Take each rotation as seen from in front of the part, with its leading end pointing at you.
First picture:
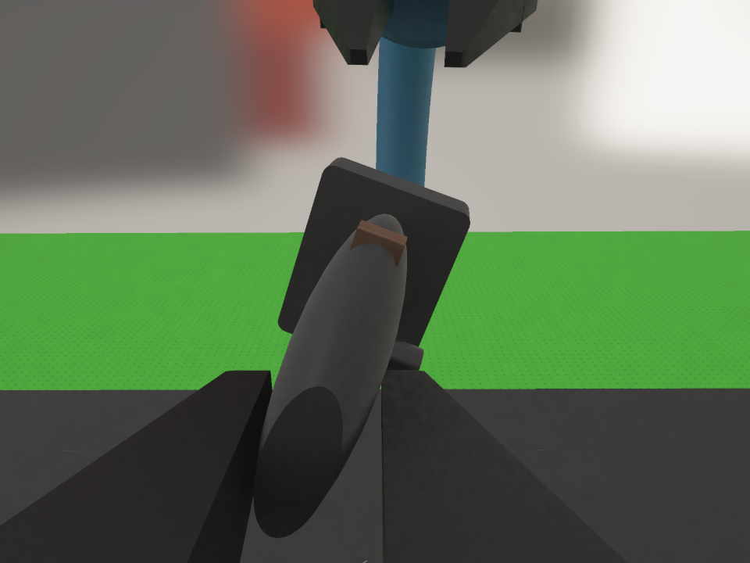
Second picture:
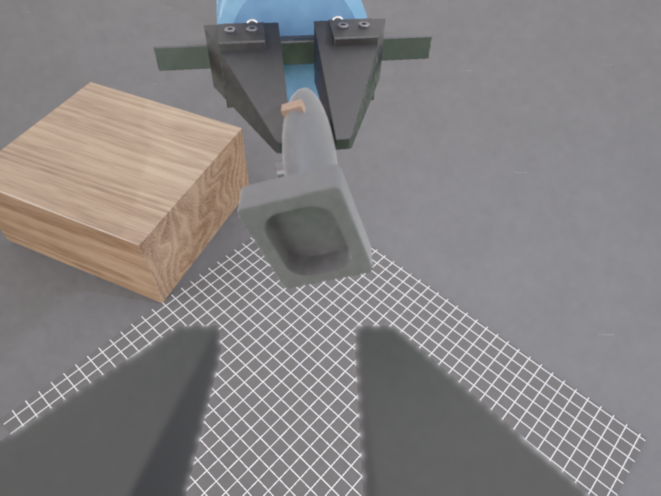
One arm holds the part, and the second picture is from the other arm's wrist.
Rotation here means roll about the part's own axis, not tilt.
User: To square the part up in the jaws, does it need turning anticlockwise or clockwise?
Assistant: clockwise
